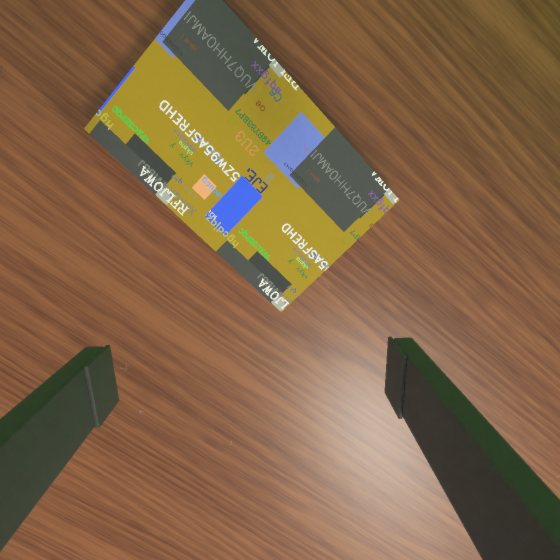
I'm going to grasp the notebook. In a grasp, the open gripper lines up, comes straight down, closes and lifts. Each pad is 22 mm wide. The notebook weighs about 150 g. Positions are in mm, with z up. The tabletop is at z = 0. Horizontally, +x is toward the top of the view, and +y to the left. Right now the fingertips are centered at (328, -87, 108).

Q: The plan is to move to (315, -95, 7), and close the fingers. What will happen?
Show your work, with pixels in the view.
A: Open fingertips: (200, 307) and (346, 303)
Their height above the table: 7 mm
Way in: clear.
The fingers overlap it by 6 mm from their tips.
They meet a corner or a slope.
That's too steep for friction to hold.
Answer: It slips out as the fingers close.

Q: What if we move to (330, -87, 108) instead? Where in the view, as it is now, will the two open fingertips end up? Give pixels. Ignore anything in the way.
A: (115, 366) and (385, 358)

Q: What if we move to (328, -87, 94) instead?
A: (131, 354) and (374, 347)

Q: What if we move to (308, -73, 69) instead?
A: (126, 367) and (325, 361)

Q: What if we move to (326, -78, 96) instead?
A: (105, 359) and (350, 352)
